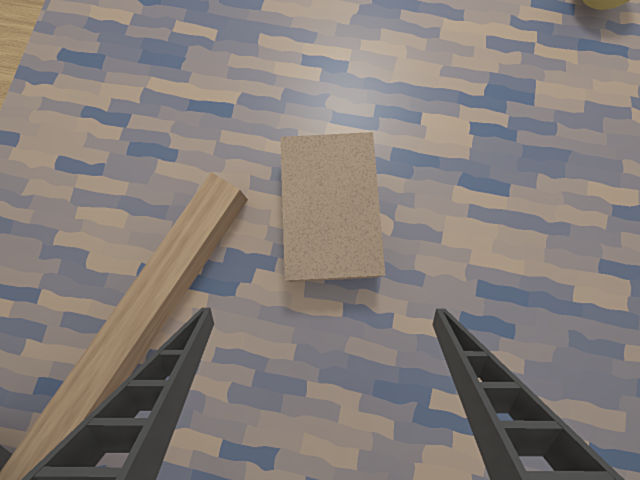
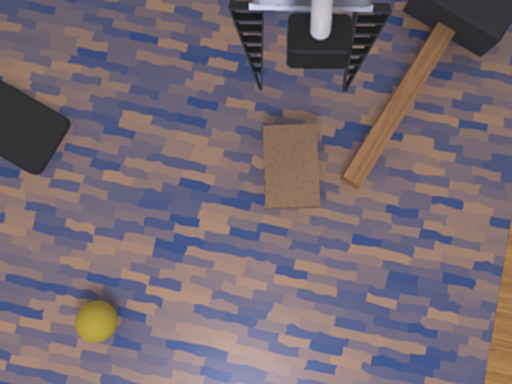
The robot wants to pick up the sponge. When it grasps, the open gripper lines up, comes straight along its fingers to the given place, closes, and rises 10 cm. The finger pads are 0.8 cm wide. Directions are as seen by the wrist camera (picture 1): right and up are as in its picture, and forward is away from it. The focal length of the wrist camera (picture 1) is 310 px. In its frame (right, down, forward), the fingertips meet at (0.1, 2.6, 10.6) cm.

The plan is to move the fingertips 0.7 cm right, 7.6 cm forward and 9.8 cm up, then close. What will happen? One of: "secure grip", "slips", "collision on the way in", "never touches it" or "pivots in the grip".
never touches it

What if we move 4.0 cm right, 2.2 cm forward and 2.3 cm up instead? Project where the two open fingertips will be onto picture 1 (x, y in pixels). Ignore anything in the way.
(326, 248) and (510, 248)
